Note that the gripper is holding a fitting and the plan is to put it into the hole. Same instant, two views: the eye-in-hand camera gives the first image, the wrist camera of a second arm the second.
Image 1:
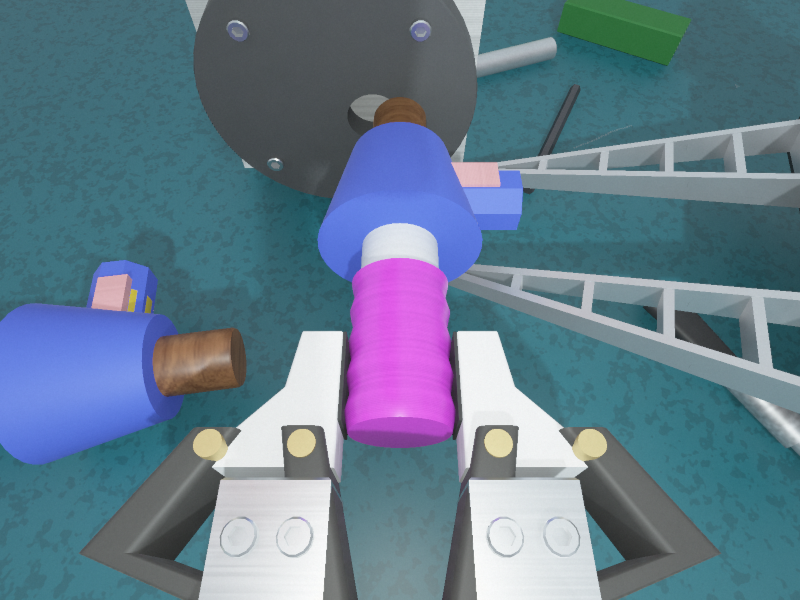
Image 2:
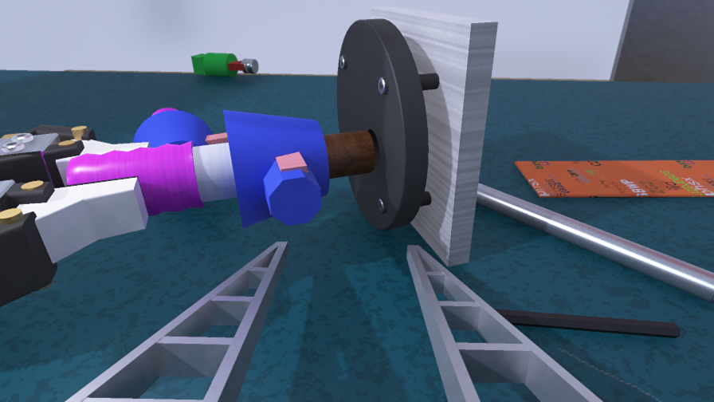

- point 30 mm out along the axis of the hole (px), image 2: (289, 161)
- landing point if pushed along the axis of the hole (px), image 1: (399, 109)
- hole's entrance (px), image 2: (372, 150)
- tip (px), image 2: (368, 151)
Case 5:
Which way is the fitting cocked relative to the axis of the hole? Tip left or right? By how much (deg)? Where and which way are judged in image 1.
0°
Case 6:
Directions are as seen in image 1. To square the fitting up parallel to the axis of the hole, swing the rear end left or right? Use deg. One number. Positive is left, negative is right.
0
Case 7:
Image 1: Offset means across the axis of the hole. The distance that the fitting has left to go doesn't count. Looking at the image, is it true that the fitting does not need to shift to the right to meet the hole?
Yes
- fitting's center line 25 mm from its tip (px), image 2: (295, 161)
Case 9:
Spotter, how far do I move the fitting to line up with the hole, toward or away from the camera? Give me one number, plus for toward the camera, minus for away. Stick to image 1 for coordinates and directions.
-3 mm
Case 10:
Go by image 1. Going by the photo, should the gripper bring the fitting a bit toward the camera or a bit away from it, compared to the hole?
A bit away from the camera, 3 mm.
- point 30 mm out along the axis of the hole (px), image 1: (370, 195)
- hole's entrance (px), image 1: (373, 117)
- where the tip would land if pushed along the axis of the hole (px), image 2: (379, 150)
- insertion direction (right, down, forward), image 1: [0.00, -0.85, 0.53]
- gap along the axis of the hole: 4 mm
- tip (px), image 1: (399, 118)
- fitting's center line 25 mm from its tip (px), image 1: (399, 184)
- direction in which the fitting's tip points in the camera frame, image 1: [0.00, -0.85, 0.53]
